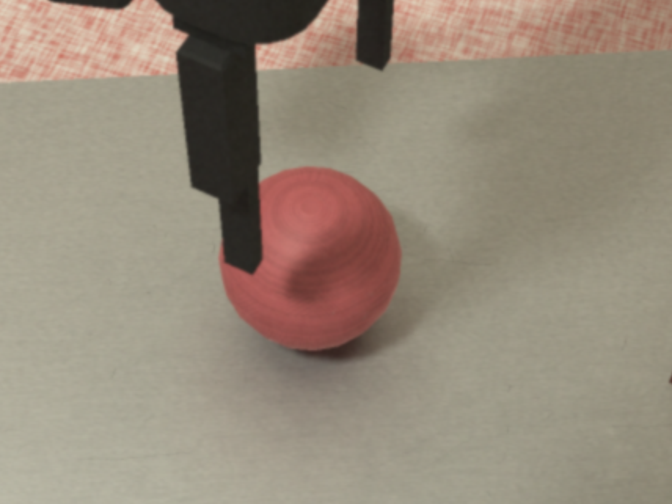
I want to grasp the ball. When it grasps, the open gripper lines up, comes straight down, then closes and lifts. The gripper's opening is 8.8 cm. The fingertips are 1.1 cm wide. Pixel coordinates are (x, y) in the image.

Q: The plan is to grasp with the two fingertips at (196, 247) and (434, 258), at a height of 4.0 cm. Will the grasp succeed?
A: Yes.
